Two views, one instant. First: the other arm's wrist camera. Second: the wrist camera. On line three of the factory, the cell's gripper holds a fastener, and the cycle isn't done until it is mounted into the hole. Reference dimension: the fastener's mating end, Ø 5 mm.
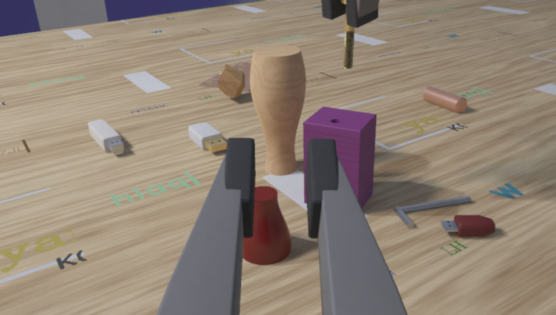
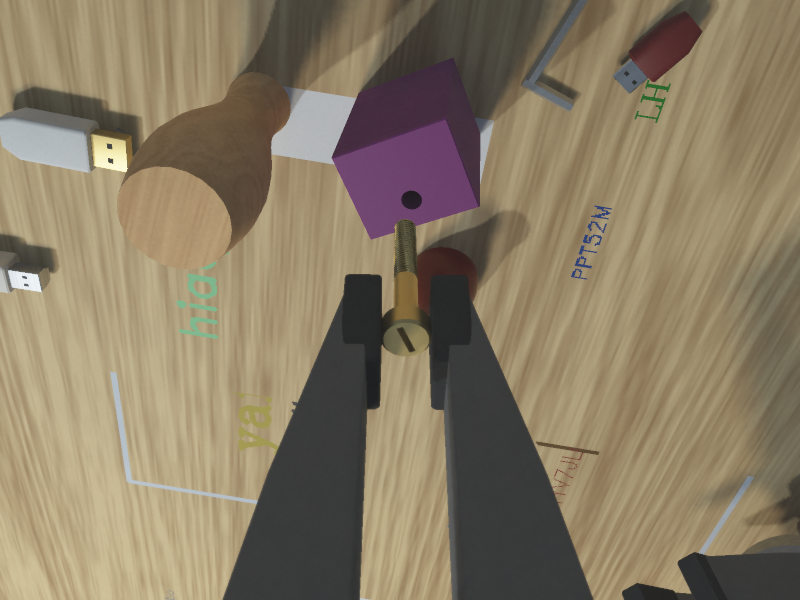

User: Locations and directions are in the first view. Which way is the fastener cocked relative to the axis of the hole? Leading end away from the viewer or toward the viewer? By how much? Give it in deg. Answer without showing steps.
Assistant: 6° away

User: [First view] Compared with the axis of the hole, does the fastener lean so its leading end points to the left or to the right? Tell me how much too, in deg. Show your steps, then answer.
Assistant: Leading end at (347,67)
20 mm back along its center line: (349,28)
If it were straight, that would be at (348,27)
The difference has a component of 1.0 px to the right
At about 2.07 px/mm, that's 1.0 / 2.07 = 0.5 mm
Its back end leans asin(0.5 / 20) = 1° that way, so its leading end points to the left
So: 1° left

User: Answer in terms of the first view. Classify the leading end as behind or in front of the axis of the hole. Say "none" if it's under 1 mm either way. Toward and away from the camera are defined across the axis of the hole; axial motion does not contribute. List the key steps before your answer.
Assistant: The first view: leading end at (347,67), hole at (335,121)
The second view: leading end at (405,227), hole at (411,200)
Let g be the gap along the axis, d the offset away from the first view's camera, and s the offset to the right in the first view
s ≈ 5.6 mm
In the first view it looks 27.3 mm out along the axis: 0.93 g + 0.37 d = 27.3
In the second view it looks -0.3 mm across the axis (right is positive): -0.78 d + 0.62 s = -0.3
Solving: g = 27.4 mm, d = 4.8 mm
So: behind

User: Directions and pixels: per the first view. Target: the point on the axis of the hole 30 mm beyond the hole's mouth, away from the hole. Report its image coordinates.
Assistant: (336,65)

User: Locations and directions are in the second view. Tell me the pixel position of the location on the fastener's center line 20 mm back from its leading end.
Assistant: (405,281)

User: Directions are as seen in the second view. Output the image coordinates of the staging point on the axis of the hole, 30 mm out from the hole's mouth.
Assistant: (400,260)

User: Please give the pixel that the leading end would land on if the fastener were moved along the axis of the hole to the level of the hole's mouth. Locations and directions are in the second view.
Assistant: (414,174)

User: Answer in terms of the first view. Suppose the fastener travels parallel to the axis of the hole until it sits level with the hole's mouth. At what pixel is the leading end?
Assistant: (346,117)

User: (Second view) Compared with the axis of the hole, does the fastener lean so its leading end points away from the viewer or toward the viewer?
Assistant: toward

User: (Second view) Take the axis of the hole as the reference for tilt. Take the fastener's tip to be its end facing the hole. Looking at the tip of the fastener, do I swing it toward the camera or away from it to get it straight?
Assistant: Away
